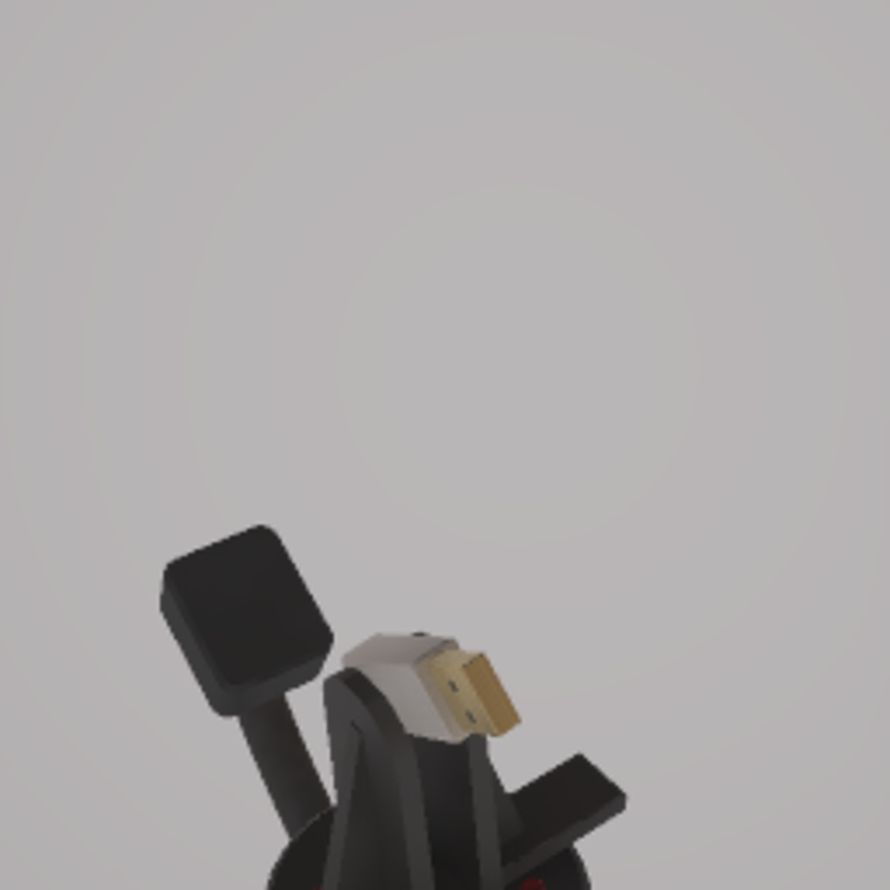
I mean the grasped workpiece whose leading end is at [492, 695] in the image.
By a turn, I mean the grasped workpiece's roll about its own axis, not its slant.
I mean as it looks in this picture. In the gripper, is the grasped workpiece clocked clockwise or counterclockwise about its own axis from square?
Counterclockwise
